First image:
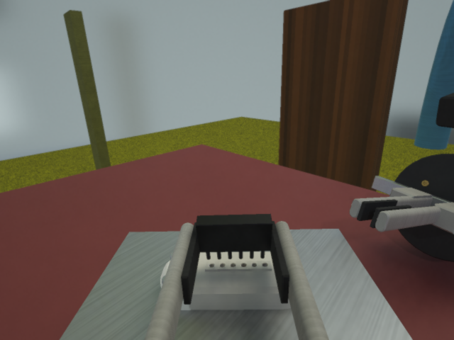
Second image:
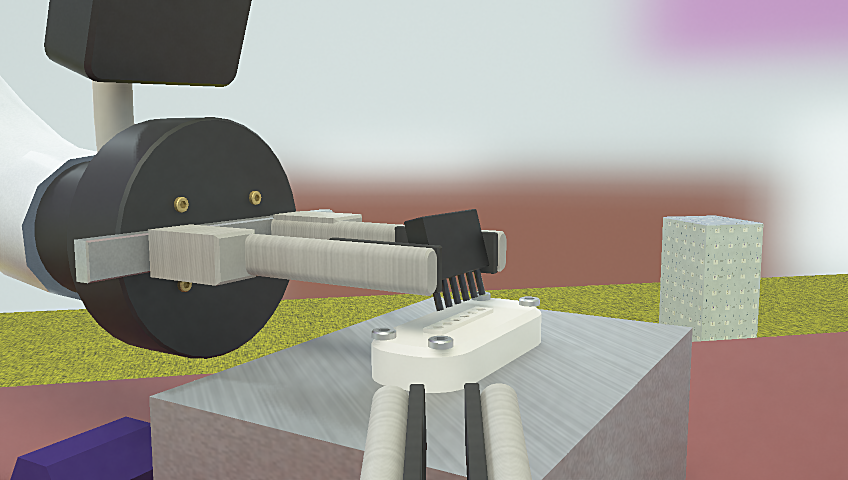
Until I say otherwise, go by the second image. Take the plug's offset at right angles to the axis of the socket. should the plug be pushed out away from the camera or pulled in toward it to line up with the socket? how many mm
pulled in toward the camera, 1.1 mm
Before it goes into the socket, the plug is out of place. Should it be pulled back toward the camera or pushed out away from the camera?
Pulled back
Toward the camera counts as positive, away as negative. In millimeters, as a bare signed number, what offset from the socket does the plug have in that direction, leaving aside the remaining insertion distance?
-1.1
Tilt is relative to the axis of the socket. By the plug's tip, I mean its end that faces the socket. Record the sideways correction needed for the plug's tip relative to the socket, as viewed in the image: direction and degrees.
Left, 13°
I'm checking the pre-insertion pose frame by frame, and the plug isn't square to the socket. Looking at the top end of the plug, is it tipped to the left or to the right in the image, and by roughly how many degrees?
To the left, about 13°
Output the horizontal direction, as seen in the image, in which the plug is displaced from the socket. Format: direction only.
right
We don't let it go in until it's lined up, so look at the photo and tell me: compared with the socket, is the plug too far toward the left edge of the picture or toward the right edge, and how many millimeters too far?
Toward the right edge, 0.6 mm
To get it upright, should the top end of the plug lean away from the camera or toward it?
toward
